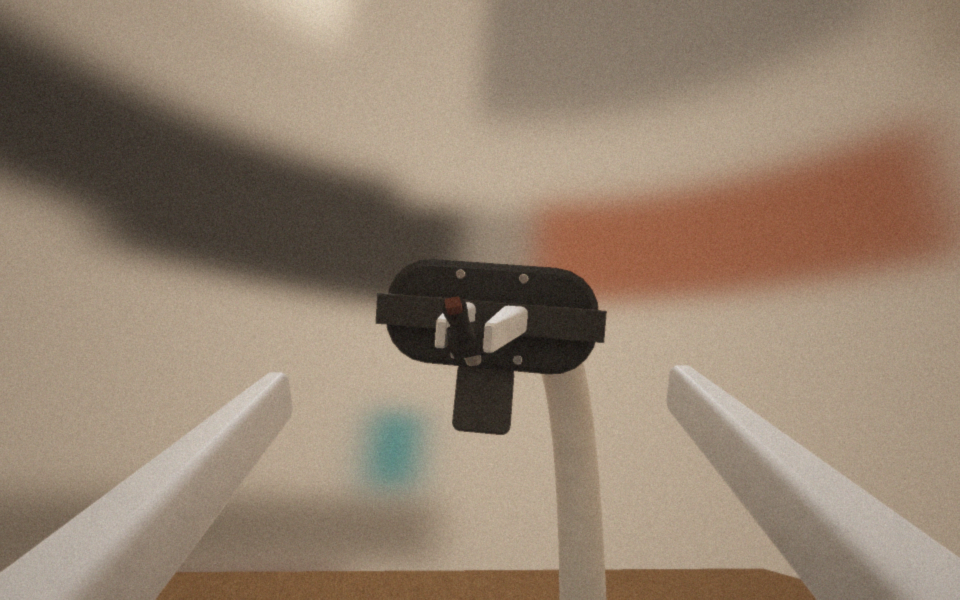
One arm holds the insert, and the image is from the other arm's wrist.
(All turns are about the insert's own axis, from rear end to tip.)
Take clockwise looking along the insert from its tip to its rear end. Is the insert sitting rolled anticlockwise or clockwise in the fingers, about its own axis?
anticlockwise
